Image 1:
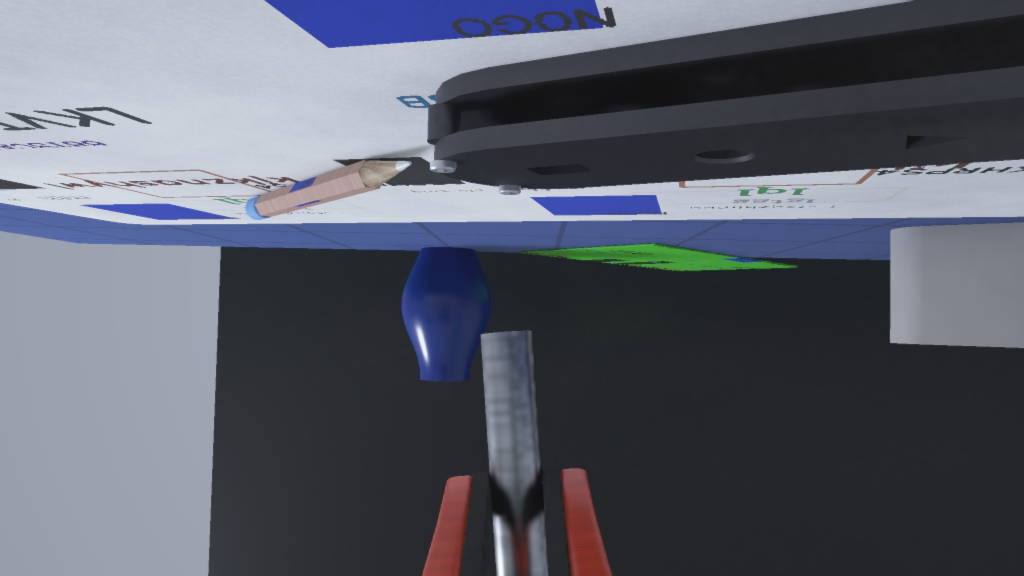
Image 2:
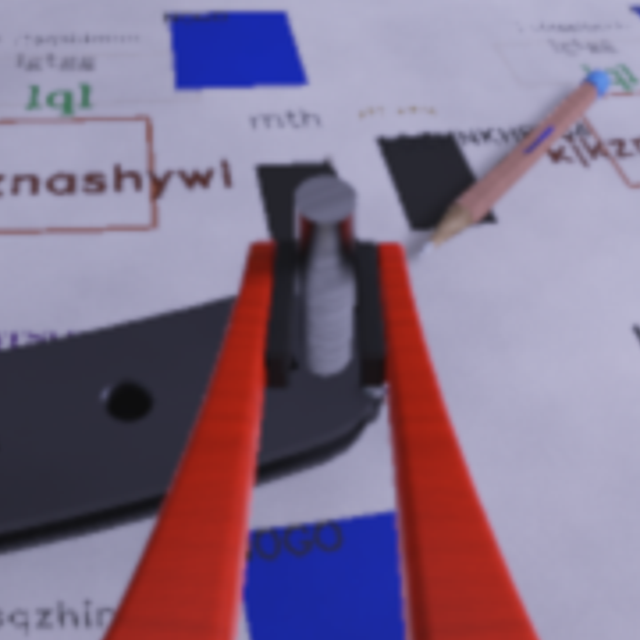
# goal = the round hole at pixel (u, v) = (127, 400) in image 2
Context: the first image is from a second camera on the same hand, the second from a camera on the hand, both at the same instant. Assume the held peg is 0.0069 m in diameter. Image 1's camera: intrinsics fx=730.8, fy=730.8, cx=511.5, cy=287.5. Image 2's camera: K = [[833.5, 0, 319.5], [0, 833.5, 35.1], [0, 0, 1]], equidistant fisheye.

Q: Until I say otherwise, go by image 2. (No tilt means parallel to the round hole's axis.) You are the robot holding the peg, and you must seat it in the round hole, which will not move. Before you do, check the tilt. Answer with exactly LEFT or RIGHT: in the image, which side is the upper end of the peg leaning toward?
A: LEFT
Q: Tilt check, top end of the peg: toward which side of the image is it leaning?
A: Left
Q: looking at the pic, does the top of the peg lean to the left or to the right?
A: left
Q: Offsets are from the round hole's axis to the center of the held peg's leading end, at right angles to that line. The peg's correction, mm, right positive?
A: -29 mm
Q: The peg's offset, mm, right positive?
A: 29 mm
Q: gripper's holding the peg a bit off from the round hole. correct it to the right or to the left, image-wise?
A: to the left
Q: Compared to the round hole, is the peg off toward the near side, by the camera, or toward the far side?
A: Toward the near side, 7 mm.
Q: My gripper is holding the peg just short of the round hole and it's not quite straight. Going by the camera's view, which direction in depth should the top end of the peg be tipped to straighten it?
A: Away from the camera
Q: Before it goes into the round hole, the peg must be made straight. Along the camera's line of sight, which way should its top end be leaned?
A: Away from the camera
